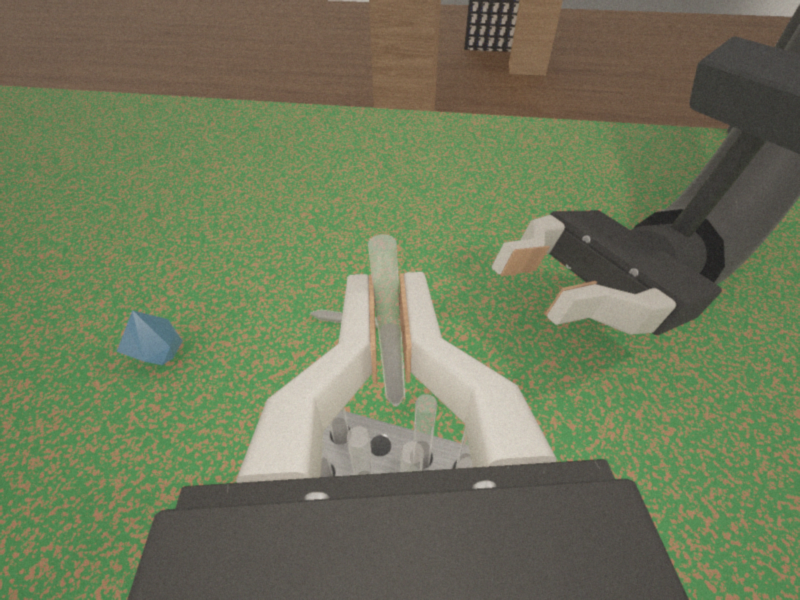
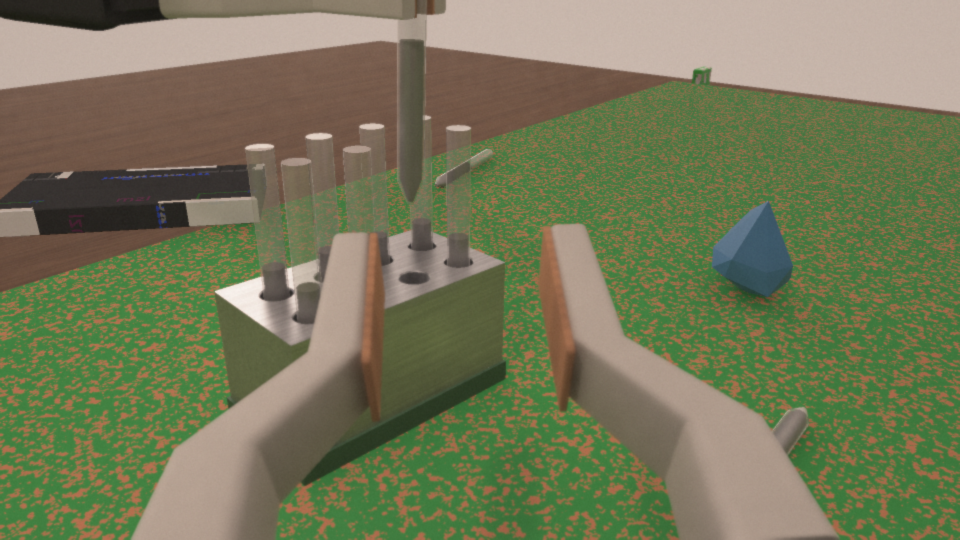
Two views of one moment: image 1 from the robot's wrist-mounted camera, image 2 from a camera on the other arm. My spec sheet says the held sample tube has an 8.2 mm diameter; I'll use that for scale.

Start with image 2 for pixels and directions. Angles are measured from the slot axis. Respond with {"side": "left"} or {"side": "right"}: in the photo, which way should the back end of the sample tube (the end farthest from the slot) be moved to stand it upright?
{"side": "left"}
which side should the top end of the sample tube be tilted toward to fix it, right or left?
left
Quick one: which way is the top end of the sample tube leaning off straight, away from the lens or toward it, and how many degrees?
Away from the lens, 2°
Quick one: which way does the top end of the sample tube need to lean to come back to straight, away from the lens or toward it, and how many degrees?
Toward the lens, 2°
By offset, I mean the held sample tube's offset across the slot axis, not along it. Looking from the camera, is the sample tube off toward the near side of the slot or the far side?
Near side
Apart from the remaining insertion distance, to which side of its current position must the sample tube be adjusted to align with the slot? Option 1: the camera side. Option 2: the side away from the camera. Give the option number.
2
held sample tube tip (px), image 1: [396, 404]
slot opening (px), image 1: [380, 445]
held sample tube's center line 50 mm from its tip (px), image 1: [389, 328]
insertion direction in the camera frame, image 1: [0.00, 0.70, 0.72]
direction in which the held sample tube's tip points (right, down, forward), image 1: [0.04, 0.70, 0.71]
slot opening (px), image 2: [414, 277]
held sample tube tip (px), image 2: [410, 203]
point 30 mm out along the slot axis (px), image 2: [412, 193]
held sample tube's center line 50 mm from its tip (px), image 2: [411, 36]
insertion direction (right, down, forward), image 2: [-0.02, 0.91, 0.42]
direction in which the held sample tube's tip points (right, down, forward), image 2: [-0.05, 0.92, 0.39]
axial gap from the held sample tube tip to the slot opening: 29.7 mm
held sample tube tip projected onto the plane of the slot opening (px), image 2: [413, 289]
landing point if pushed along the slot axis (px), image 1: [396, 435]
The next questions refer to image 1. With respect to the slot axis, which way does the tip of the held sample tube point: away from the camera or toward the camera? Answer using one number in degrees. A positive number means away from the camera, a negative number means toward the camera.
-1
